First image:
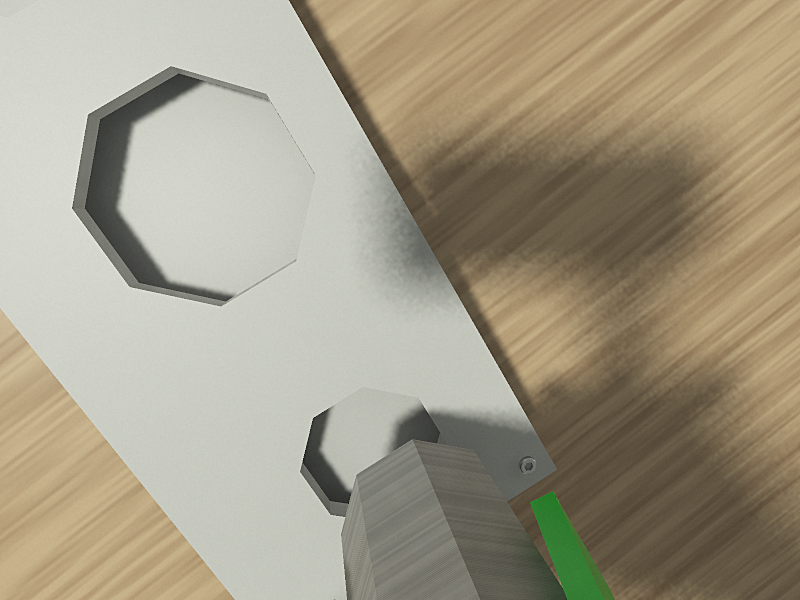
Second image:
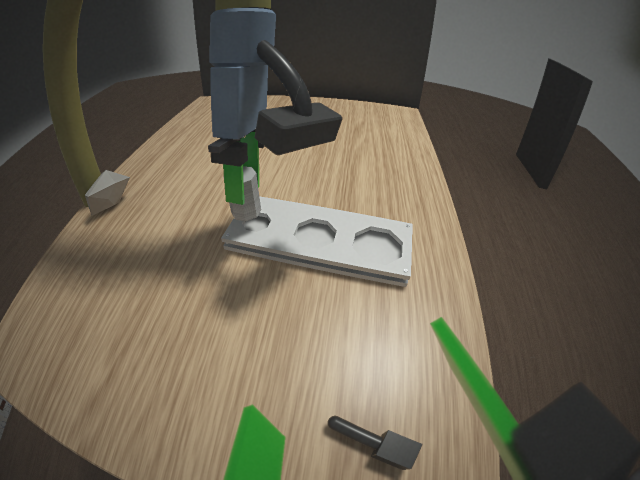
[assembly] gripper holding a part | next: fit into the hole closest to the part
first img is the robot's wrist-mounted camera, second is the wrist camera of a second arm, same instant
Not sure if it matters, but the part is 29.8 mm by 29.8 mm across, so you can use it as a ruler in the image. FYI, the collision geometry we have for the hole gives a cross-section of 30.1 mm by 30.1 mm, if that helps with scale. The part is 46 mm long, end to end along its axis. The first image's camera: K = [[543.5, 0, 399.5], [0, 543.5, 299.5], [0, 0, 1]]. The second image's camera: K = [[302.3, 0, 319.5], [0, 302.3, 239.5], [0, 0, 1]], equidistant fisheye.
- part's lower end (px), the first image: (423, 515)
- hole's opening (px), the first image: (374, 456)
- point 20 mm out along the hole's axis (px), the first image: (385, 506)
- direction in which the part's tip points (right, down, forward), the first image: [-0.16, -0.18, 0.97]
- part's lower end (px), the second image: (246, 211)
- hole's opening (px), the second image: (256, 221)
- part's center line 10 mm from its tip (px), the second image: (244, 203)
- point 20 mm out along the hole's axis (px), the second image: (254, 207)
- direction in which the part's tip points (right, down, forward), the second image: [-0.02, 0.70, 0.71]
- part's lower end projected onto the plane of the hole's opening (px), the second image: (248, 222)
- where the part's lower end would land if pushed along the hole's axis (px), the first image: (409, 474)
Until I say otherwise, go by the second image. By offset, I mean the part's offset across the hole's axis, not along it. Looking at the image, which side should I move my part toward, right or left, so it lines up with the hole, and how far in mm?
Right, 9.2 mm
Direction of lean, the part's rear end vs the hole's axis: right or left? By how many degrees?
1 degree left
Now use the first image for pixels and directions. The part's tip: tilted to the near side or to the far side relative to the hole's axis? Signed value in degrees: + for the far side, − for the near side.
-1
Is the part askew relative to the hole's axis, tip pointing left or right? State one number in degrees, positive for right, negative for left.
0
